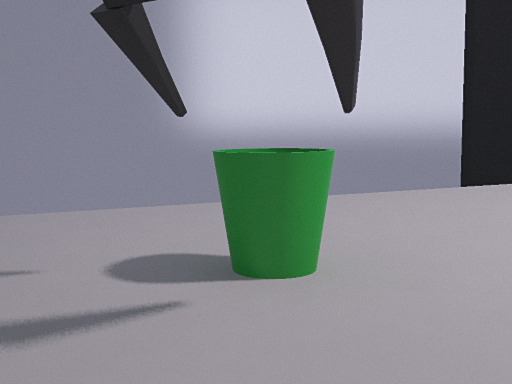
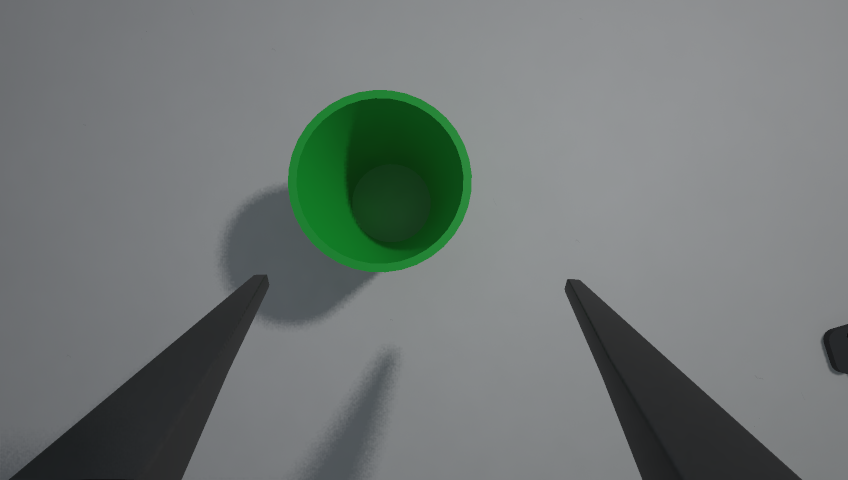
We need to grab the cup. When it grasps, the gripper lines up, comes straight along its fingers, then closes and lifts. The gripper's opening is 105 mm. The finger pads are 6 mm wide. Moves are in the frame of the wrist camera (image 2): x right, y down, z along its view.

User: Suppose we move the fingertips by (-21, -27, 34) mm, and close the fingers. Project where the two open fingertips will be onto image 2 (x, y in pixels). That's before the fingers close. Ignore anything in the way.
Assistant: (250, 210) and (490, 214)

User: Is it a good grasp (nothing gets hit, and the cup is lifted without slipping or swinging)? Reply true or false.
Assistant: true

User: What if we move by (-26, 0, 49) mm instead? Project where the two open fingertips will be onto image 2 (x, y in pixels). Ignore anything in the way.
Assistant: (254, 269) and (476, 273)

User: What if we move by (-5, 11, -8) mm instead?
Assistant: (243, 316) and (557, 320)

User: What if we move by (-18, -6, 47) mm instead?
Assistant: (268, 256) and (493, 259)

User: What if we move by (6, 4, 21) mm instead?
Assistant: (303, 285) and (562, 289)
